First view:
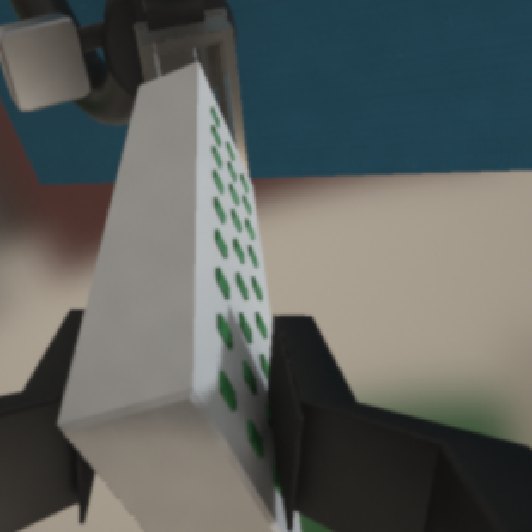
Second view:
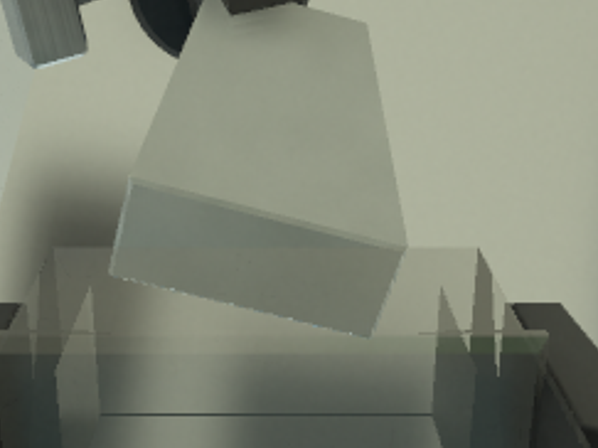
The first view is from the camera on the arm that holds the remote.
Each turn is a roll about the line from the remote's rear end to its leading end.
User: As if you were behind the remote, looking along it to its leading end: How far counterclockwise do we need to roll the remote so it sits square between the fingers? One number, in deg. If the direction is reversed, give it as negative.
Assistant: -24
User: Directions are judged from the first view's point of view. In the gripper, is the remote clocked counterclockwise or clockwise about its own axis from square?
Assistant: Counterclockwise
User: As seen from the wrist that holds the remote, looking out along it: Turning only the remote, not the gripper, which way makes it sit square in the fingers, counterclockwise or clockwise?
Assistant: Clockwise
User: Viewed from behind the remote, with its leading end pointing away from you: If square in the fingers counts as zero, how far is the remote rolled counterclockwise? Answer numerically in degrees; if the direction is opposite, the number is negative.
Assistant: +24
